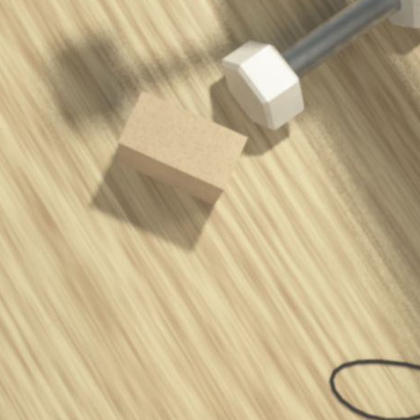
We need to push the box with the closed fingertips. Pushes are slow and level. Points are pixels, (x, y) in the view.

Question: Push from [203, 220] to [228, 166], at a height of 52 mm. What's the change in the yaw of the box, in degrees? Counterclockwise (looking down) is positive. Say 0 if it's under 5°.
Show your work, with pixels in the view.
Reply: In the view, it goes mostly up.
The center of mass is at [179, 150]. Projected to the push's height, it's at [181, 144].
The push's line passes right of the center of mass.
Pushing up, right of the center of mass, turns it counterclockwise.
Answer: 32
